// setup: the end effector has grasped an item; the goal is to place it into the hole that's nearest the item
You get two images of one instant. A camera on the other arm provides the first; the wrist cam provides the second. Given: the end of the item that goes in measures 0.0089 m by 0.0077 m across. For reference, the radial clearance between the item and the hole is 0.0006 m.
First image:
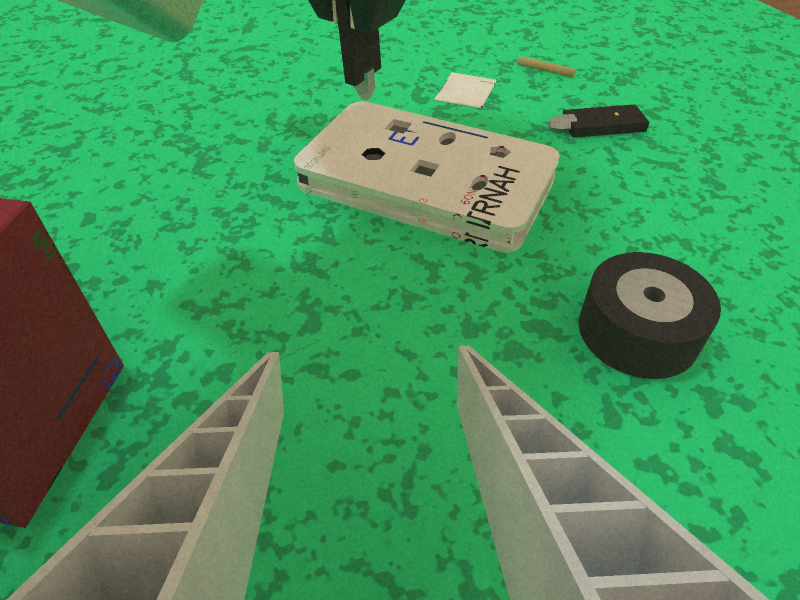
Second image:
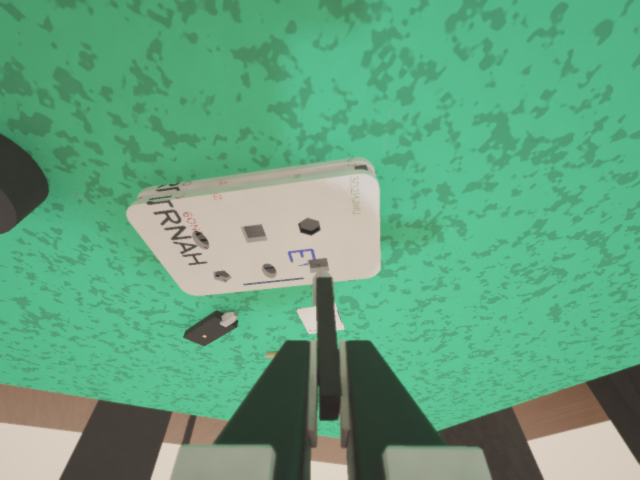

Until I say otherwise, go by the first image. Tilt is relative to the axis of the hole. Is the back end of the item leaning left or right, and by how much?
Left, 2.4°

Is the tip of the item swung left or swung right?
It's swung right.

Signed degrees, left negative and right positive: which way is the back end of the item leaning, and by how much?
-2.4°

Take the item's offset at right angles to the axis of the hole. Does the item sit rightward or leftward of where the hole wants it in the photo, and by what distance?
Leftward, 2.2 mm

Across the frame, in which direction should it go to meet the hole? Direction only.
right

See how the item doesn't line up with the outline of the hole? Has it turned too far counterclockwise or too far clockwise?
clockwise

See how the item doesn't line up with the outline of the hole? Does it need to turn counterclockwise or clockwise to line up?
counterclockwise

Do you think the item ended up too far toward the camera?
No
